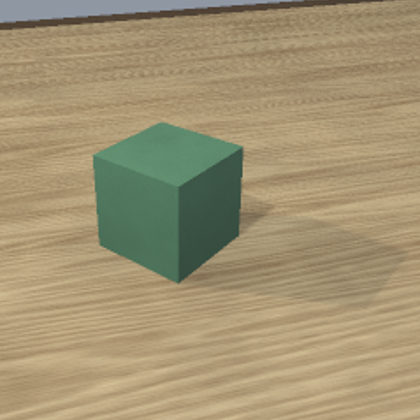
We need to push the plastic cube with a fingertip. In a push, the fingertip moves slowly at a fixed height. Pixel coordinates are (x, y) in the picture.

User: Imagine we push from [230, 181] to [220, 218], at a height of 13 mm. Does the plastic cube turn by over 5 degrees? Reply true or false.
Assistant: true
